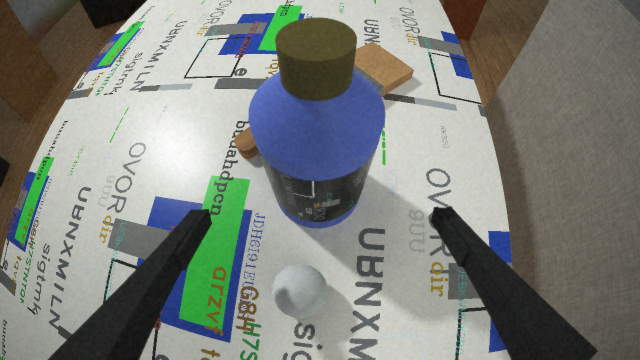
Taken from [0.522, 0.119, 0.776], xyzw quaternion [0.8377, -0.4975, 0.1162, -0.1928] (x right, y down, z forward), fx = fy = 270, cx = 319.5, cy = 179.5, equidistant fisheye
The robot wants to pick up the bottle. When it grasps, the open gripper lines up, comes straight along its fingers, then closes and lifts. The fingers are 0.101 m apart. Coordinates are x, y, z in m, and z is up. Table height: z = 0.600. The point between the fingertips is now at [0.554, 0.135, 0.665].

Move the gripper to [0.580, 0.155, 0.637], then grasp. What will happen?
It's held firmly, and lifts cleanly.
